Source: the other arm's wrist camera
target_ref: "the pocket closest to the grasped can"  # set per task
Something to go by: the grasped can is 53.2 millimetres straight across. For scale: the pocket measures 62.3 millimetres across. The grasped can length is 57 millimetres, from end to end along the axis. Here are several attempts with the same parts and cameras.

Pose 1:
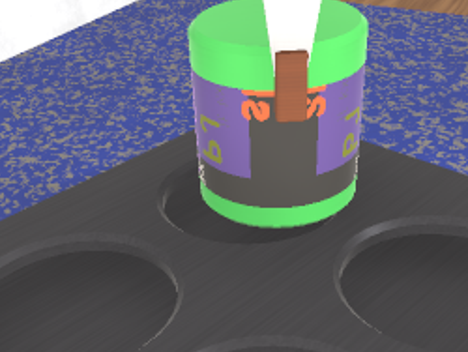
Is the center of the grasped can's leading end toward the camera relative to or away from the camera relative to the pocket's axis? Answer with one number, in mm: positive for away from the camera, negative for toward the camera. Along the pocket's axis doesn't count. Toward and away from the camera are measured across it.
-0.7

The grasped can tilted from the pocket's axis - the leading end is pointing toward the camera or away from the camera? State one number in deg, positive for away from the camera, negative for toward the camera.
0
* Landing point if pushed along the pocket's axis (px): (277, 191)

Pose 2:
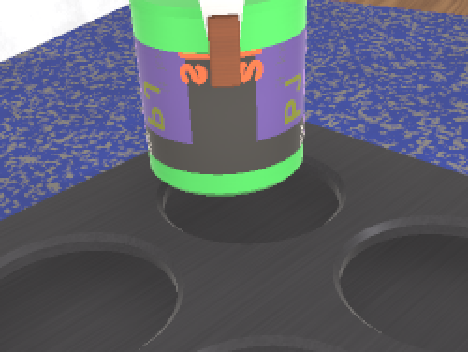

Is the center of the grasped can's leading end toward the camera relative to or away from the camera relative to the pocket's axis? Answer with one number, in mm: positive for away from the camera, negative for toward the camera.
6.9

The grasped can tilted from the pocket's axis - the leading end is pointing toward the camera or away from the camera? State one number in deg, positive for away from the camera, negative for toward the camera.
-1
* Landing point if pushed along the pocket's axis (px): (227, 182)

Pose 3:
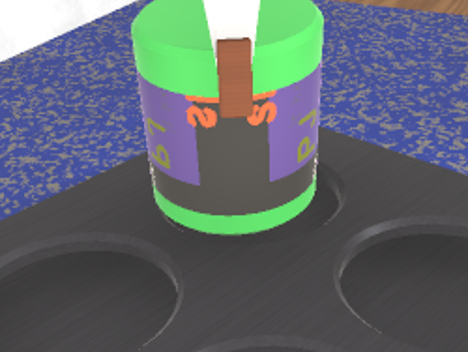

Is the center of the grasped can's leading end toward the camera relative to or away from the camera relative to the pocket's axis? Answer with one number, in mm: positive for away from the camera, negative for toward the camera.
-10.7

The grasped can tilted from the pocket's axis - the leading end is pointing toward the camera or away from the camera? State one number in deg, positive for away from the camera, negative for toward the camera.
4
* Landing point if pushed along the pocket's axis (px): (235, 207)

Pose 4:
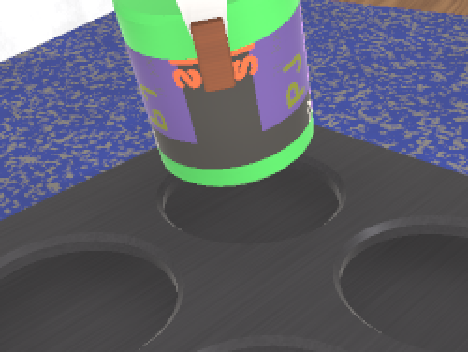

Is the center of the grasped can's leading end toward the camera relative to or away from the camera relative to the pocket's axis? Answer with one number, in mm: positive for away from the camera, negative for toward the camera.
7.2

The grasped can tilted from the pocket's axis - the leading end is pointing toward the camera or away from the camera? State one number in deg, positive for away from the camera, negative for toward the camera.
9
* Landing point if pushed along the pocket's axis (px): (238, 181)

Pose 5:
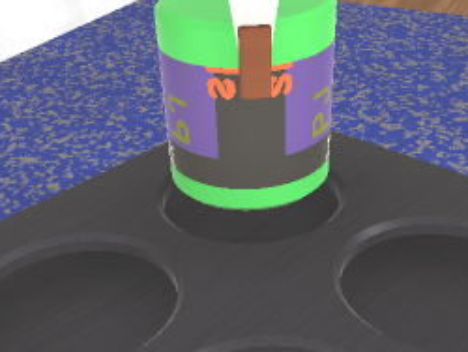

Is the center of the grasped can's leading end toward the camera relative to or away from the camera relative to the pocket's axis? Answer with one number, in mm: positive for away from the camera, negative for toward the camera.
0.0

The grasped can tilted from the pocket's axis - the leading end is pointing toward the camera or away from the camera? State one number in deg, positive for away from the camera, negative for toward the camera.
0
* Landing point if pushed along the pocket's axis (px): (250, 190)

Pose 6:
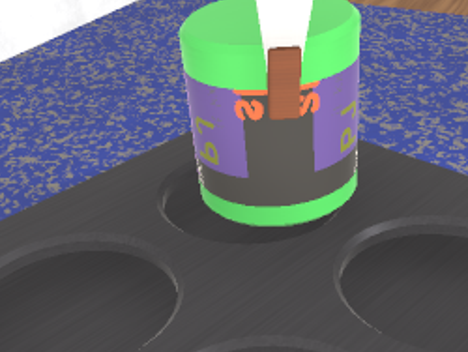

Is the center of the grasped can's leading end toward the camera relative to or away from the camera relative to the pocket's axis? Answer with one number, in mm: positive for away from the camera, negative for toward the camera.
-1.8

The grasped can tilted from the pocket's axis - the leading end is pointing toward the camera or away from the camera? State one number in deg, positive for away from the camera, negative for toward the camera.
1
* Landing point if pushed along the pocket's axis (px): (278, 192)

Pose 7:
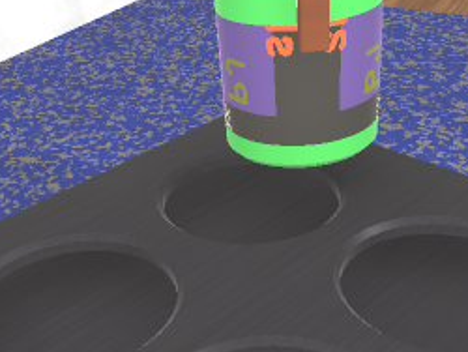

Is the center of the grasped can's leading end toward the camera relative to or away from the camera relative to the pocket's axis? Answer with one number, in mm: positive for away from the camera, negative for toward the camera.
18.8

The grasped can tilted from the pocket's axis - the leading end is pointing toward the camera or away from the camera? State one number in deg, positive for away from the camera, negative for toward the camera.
-1
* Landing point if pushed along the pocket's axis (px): (300, 164)

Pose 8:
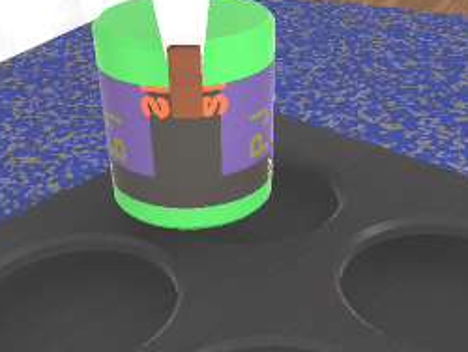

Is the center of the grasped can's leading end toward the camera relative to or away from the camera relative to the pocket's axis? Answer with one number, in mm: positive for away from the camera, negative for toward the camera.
-4.9

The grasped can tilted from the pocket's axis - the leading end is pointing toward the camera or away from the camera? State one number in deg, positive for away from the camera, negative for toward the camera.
-1
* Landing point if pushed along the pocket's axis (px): (194, 201)
